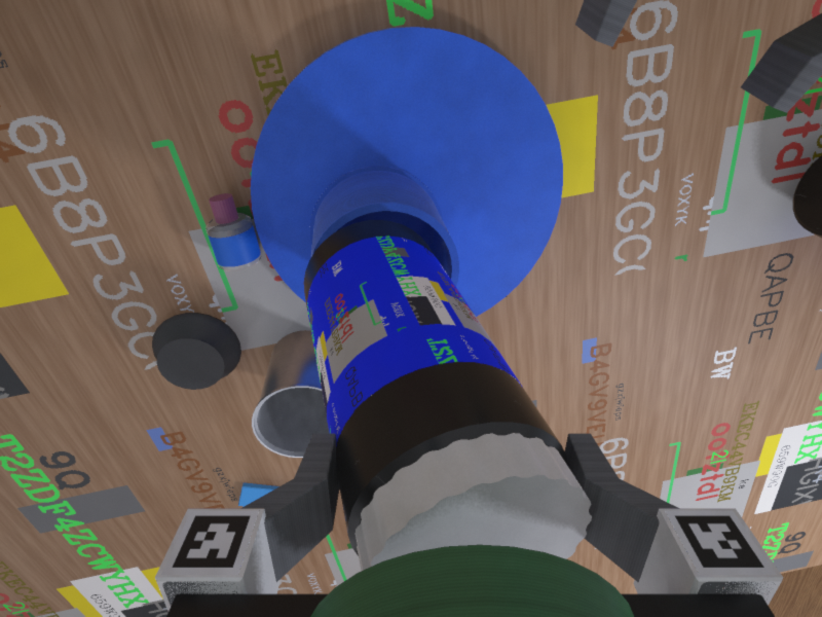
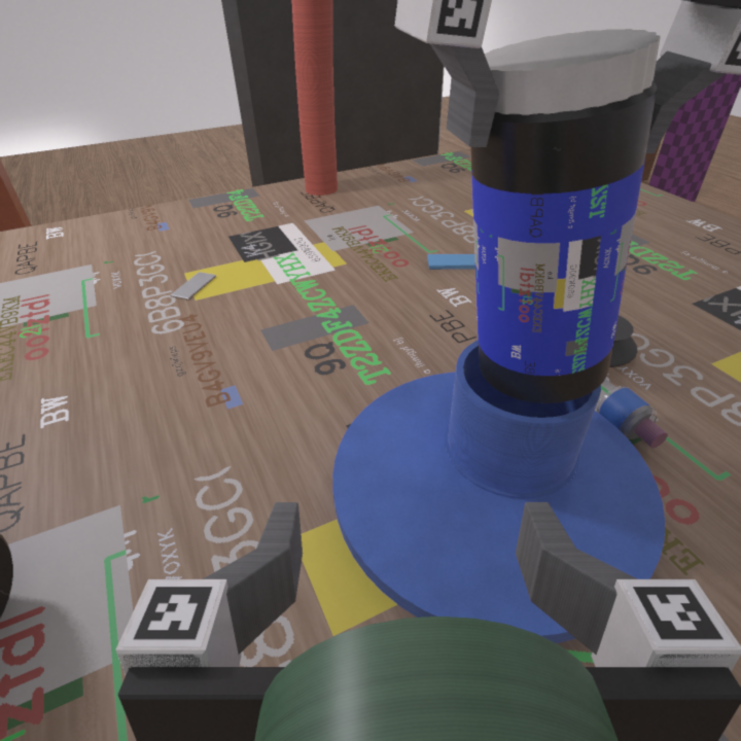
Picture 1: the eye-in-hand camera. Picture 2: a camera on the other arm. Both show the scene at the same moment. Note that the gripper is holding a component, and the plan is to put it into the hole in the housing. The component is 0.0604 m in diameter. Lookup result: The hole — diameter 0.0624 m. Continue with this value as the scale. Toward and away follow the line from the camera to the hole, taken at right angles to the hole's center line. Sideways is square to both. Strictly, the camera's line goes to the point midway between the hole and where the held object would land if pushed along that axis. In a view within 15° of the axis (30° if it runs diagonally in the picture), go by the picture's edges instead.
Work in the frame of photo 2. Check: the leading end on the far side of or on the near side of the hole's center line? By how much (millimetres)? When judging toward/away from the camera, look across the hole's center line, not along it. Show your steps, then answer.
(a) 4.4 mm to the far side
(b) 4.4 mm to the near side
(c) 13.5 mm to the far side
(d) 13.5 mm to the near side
Photo 2: leading end at (541, 364), hole at (526, 373)
Photo 1: leading end at (371, 280), hole at (386, 275)
Let g be the gap along the axis, d the offset away from photo 2's camera, and s the offset to the right in photo 2
s ≈ 5.7 mm
In photo 2 it looks 6.0 mm out along the axis: 0.79 g + 0.62 d - 0.01 s = 6.0
In photo 1 it looks -7.1 mm across the axis (right is positive): -0.73 d - 0.68 s = -7.1
Solving: g = 4.2 mm, d = 4.4 mm
So: a

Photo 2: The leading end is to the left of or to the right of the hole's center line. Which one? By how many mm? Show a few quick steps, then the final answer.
Leading end at (541, 364), hole at (526, 373)
Gap along the axis ≈ 4.3 mm
Pushed straight in, it lands at (539, 370)
Its miss has a component of 12.1 px right
Scale that way ≈ 2.11 px/mm
Offset = 12.1 / 2.11 = 5.7 mm
So: 5.7 mm right

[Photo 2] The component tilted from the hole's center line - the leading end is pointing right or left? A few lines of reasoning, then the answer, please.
Leading end at (541, 364)
50 mm back along its center line: (547, 274)
If it were straight, that would be at (564, 273)
The difference has a component of 16.8 px left
At about 2.44 px/mm, that's 16.8 / 2.44 = 6.9 mm
Its back end leans asin(6.9 / 50) = 8° that way, so its leading end points right
So: Right
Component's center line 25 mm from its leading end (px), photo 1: (383, 310)
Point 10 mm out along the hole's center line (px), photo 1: (387, 285)
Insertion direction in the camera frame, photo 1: [-0.13, -0.51, 0.85]
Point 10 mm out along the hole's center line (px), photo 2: (530, 357)
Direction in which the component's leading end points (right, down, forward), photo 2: [0.16, 0.76, 0.63]
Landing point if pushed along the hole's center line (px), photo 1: (370, 276)
